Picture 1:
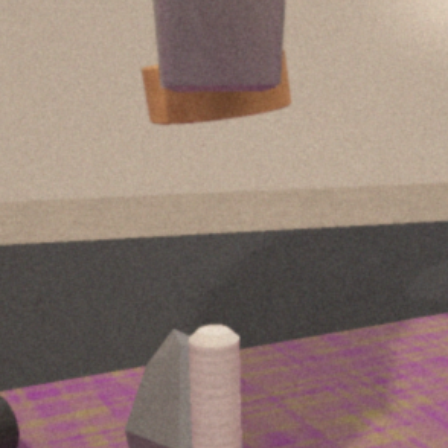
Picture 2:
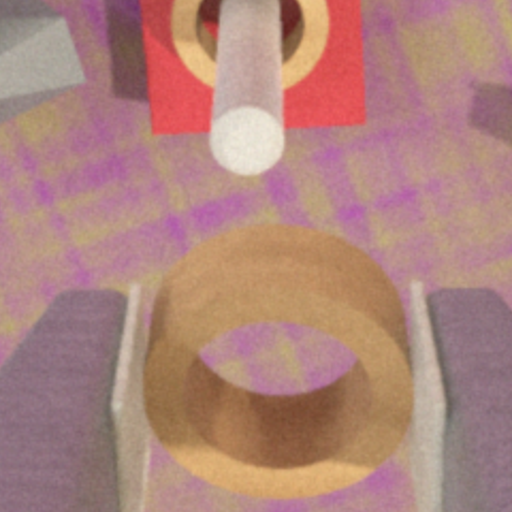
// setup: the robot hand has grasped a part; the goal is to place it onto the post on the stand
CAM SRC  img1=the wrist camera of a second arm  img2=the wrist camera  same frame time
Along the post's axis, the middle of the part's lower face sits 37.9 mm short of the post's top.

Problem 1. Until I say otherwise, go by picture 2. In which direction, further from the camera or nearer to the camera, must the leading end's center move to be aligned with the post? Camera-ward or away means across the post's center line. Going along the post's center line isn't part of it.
further
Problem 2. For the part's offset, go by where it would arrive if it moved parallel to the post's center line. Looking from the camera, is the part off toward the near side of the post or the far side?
Near side
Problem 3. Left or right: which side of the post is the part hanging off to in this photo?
right
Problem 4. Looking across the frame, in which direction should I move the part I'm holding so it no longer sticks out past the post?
To the left.
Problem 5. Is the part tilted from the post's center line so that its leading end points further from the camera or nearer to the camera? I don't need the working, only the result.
nearer
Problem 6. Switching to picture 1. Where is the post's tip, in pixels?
(213, 330)
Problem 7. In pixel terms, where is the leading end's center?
(221, 112)
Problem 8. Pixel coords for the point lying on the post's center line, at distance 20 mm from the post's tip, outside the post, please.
(210, 218)
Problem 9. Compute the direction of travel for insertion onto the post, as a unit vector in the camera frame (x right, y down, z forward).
[0.00, 0.96, 0.28]
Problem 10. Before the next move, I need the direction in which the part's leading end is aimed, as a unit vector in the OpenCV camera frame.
[0.12, 0.95, 0.28]
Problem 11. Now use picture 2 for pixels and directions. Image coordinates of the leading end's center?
(278, 326)
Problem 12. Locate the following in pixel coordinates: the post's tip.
(246, 147)
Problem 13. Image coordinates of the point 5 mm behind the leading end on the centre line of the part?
(277, 367)
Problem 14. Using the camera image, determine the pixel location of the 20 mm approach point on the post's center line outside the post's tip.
(244, 239)
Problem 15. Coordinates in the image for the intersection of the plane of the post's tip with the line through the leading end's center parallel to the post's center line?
(274, 131)
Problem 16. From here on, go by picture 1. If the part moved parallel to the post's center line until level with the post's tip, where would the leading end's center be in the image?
(227, 335)
